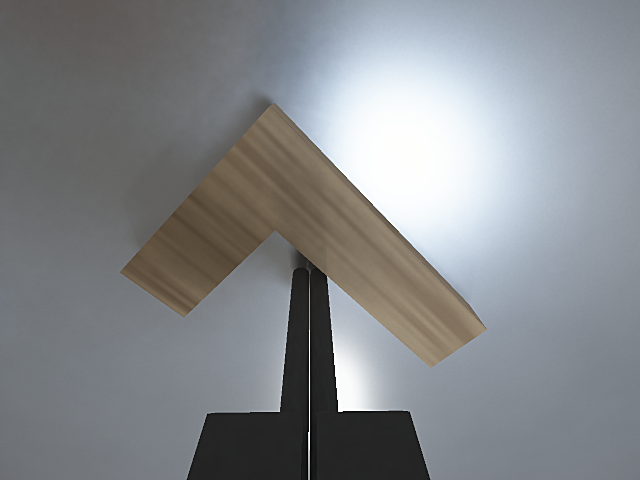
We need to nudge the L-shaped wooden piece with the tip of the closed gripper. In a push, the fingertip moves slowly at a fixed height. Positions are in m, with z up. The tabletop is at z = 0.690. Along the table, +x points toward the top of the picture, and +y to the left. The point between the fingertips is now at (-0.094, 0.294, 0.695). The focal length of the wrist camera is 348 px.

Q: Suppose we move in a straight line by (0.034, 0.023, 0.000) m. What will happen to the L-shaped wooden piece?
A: It slides, and turns clockwise by about 15° (seen from above).

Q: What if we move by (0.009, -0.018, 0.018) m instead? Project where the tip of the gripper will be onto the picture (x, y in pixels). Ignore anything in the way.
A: (380, 290)

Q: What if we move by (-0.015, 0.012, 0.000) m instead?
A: (274, 323)

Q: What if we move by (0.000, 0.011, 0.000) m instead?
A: (275, 284)

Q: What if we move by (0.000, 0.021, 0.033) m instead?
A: (218, 361)
